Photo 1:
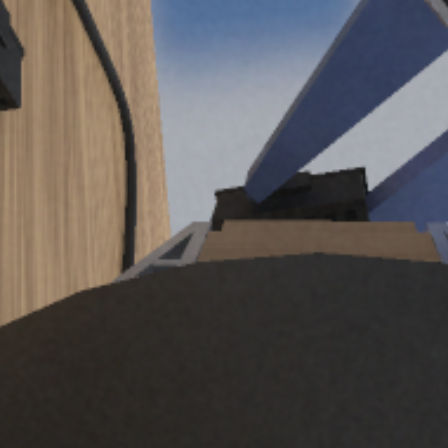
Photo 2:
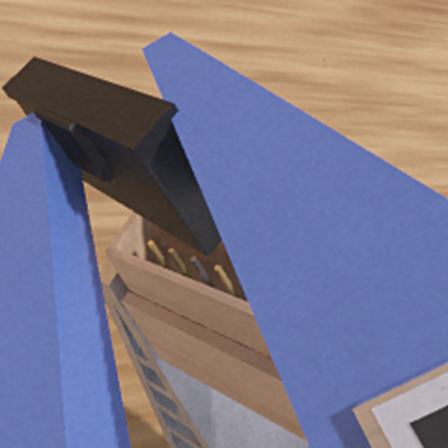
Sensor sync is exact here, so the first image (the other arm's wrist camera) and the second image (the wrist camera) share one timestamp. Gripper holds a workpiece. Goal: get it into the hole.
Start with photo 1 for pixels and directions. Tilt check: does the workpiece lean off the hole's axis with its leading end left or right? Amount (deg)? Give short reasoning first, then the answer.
Leading end at (289, 224)
10 mm back along its center line: (291, 206)
If it were straight, that would be at (291, 208)
The difference has a component of 0.2 px left
At about 4.63 px/mm, that's 0.2 / 4.63 = 0.0 mm
Its tail end leans asin(0.0 / 10) = 0° that way
Final answer: 0 degrees
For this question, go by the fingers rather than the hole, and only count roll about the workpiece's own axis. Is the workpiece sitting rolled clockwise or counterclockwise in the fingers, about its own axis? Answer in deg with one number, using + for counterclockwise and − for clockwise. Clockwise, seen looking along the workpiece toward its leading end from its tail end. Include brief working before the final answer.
Across its leading end, its midline runs from (212, 237) to (368, 212)
Square in the fingers, that would run from (231, 271) to (351, 176)
So it's rolled about 31° counterclockwise
Final answer: +31
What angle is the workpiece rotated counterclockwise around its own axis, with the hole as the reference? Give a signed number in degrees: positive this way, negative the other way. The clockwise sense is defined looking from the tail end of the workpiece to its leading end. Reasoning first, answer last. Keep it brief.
Across its leading end, its midline runs from (212, 237) to (368, 212)
Matched to the hole, that would run from (210, 224) to (369, 225)
So it's rolled about 10° clockwise
Final answer: -10
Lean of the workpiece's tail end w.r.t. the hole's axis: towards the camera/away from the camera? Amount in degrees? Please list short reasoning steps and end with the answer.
Leading end at (289, 224)
10 mm back along its center line: (291, 206)
If it were straight, that would be at (291, 208)
The difference has a component of 2.2 px towards the camera
At about 4.38 px/mm, that's 2.2 / 4.38 = 0.5 mm
Its tail end leans asin(0.5 / 10) = 3° that way, so its leading end points away from the camera
Final answer: towards, 3 degrees
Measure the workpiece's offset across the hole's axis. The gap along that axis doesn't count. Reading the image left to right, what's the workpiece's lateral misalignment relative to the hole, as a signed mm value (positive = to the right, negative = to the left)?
-6.0 mm
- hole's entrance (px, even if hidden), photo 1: (319, 245)
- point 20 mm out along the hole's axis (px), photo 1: (319, 210)
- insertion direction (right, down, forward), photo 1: [0.01, 0.36, -0.93]
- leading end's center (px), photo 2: (142, 190)
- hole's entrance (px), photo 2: (212, 259)
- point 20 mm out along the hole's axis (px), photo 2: (142, 147)
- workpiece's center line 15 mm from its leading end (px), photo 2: (86, 111)
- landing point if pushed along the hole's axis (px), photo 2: (178, 247)
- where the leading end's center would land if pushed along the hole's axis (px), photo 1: (287, 245)
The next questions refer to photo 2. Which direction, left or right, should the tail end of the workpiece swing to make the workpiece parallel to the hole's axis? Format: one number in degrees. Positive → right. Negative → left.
+3
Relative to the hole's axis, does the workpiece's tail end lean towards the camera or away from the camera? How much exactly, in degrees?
towards, 1 degree
